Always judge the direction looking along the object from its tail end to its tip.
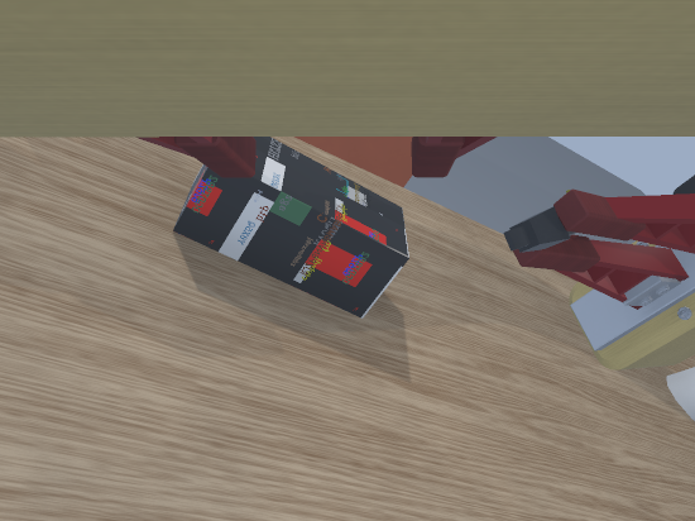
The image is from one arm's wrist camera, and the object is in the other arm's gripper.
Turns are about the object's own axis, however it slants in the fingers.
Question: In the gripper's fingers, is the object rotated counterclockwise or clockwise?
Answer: Counterclockwise
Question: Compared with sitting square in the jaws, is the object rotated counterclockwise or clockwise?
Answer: Counterclockwise
